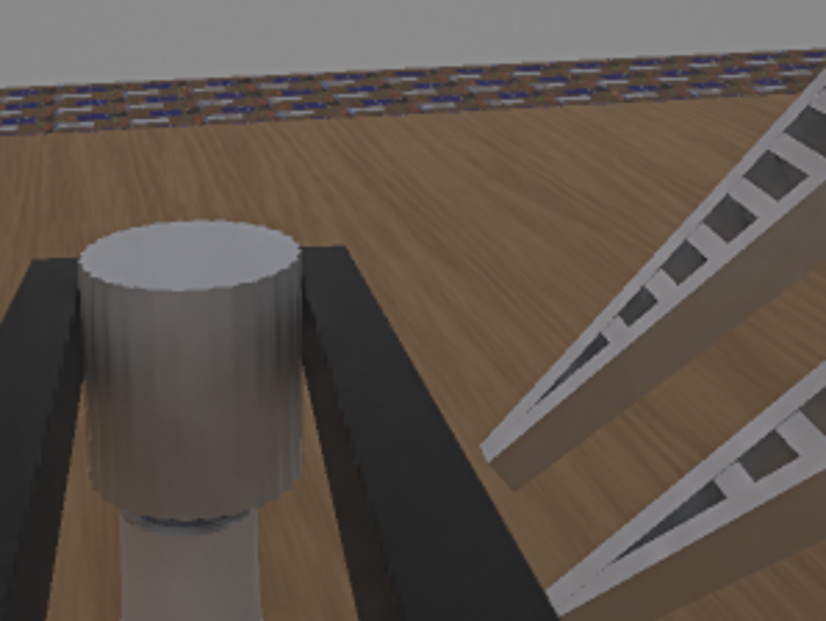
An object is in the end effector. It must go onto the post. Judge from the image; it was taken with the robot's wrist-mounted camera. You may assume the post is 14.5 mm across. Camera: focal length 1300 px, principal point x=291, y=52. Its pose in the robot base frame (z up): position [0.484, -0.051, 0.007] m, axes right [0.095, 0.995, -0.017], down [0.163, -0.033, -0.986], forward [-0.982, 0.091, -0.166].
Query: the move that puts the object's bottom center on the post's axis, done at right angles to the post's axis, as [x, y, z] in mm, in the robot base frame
[-4.1, -1.0, 0.0]
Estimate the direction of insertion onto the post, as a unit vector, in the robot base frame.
[0.00, 0.00, -1.00]
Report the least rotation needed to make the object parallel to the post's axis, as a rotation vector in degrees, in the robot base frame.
[0, 0, 0]
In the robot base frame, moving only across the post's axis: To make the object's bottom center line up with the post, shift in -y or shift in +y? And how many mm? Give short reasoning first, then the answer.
Move right ≈ -1.0 mm, along [0.00, 1.00, 0.00]
Move away from the camera ≈ 4.1 mm, along [-1.00, 0.00, 0.00]
y: -1.0 × 1.0 + 4.1 × 0.0 = -1.0 mm
Answer: 1.0 mm -y
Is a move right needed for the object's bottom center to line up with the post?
no
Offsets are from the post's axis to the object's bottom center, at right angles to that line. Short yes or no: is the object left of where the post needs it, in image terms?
No
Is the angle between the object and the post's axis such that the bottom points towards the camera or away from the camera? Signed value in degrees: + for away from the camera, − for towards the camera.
0
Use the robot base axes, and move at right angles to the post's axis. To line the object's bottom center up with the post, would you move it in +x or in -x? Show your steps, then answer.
Move right ≈ -1.0 mm, along [0.00, 1.00, 0.00]
Move away from the camera ≈ 4.1 mm, along [-1.00, 0.00, 0.00]
x: -1.0 × 0.0 + 4.1 × -1.0 = -4.1 mm
Answer: -x
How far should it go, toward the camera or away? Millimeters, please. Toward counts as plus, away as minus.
-4.1 mm
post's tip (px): x=187, y=497
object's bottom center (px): x=196, y=465
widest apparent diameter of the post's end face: 138 px
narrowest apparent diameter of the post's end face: 69 px
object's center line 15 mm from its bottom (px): x=192, y=324
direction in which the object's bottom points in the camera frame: [0.02, 0.99, 0.17]
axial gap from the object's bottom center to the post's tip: 5.7 mm
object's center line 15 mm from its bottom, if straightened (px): x=192, y=324
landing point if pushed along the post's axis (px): x=198, y=517
